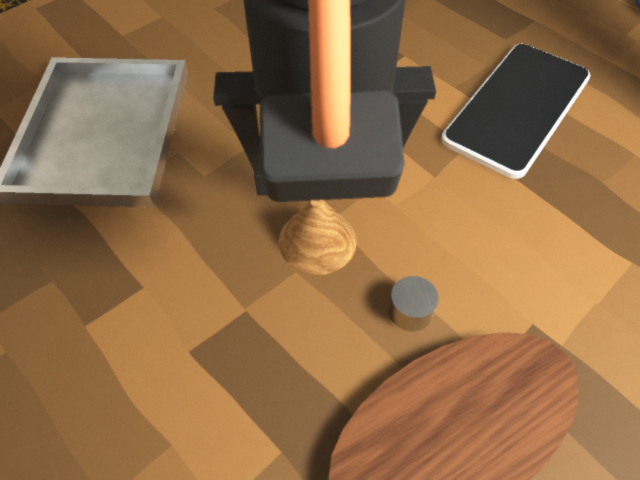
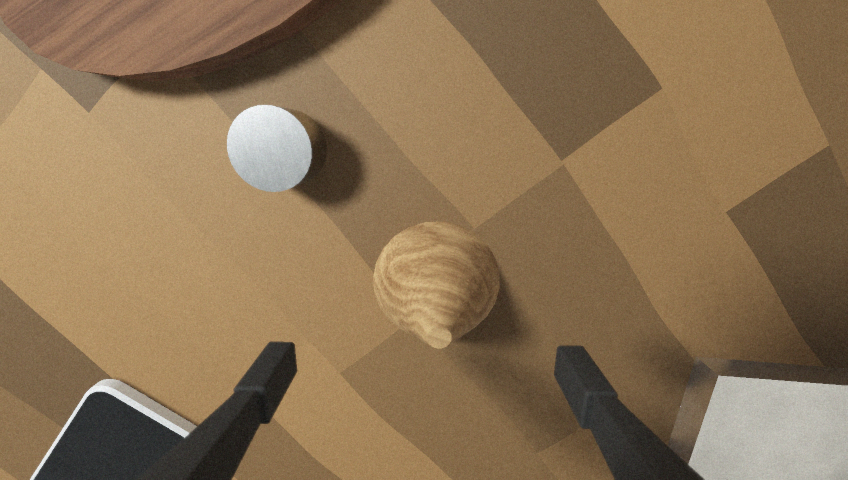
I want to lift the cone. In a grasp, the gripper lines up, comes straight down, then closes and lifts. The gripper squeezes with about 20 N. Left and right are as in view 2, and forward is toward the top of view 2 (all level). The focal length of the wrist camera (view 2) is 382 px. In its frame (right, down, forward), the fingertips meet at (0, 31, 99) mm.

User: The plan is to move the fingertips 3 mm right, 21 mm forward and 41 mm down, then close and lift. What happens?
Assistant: The fingers miss it, and close on air.
